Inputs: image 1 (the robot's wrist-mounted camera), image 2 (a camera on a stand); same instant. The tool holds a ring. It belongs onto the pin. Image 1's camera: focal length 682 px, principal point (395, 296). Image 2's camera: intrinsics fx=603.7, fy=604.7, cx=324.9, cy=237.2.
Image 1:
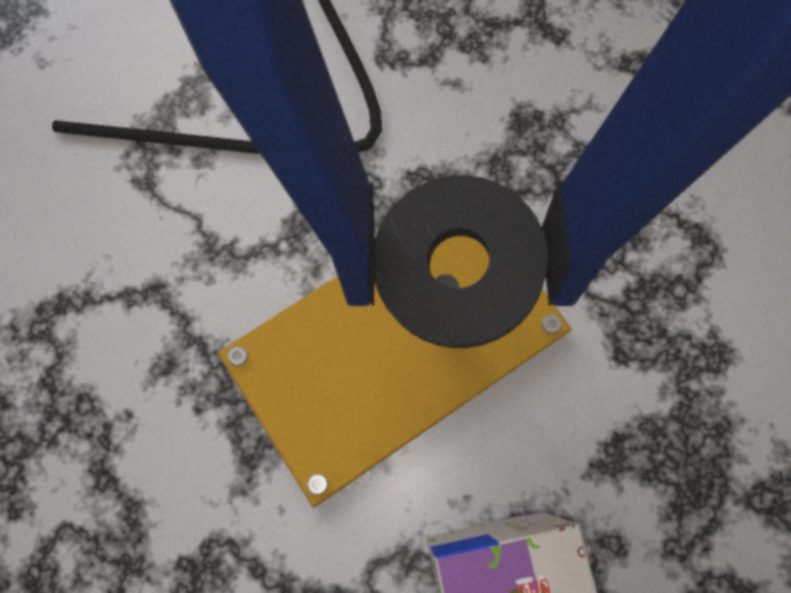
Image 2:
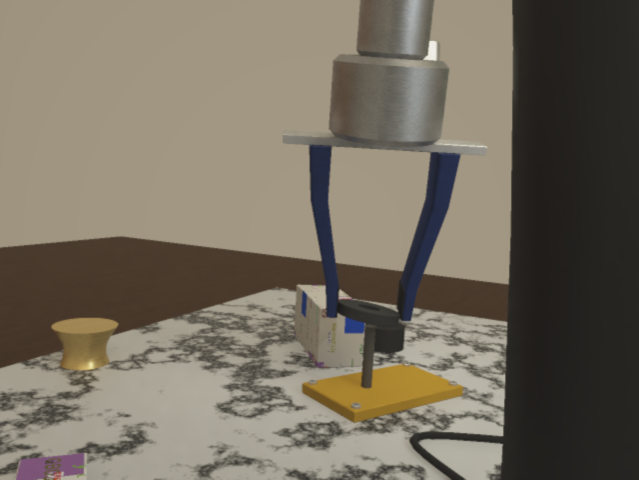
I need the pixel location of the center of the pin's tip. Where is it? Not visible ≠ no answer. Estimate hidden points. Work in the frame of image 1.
(445, 287)
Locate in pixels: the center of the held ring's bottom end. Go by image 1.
(459, 264)
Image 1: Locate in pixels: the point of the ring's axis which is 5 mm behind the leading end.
(458, 260)
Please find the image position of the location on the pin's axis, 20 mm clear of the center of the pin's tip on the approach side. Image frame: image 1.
(451, 267)
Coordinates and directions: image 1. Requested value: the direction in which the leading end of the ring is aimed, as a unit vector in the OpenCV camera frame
[0.15, 0.20, 0.97]
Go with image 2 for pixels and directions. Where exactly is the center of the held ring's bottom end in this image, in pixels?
(367, 317)
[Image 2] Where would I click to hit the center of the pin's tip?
(370, 326)
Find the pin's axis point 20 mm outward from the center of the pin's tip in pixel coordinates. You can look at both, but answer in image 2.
(372, 298)
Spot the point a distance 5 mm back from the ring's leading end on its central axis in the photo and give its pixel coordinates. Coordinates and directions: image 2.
(368, 310)
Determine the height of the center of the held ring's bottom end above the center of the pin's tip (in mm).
7.2
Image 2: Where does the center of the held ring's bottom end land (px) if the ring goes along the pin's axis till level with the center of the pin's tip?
(366, 327)
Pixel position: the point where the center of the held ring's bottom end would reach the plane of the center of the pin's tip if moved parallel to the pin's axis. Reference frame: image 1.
(457, 272)
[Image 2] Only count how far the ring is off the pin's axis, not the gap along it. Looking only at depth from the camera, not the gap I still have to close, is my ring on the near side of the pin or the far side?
It's on the near side.
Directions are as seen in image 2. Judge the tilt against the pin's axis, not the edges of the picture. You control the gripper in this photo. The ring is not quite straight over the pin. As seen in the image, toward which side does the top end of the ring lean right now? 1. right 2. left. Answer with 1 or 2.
1
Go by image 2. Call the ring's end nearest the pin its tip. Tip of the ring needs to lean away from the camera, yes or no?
Yes
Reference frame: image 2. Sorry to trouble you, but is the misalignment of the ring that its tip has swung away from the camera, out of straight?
No
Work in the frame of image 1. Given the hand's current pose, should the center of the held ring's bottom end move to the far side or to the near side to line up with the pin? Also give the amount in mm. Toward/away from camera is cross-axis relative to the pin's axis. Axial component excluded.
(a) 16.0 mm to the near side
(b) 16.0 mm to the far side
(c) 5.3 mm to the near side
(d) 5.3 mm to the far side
c
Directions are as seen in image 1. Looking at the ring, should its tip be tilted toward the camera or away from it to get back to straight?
toward
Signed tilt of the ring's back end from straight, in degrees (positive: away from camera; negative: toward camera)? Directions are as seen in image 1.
-4°
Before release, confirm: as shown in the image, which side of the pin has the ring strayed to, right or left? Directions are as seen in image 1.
Right
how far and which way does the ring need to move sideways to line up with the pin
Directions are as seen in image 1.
1.9 mm left
